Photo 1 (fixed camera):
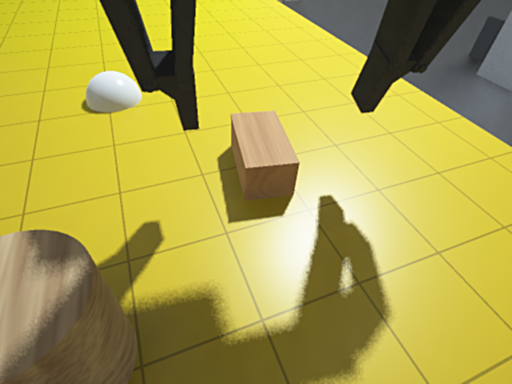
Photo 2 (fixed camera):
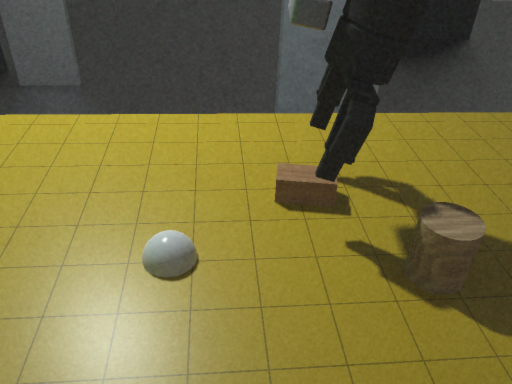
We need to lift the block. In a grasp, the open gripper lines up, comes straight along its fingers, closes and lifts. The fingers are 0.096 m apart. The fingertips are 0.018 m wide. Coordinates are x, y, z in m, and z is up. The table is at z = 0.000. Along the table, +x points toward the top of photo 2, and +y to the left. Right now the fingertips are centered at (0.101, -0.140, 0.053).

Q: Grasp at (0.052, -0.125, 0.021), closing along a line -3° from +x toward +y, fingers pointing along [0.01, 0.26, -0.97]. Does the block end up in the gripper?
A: No.
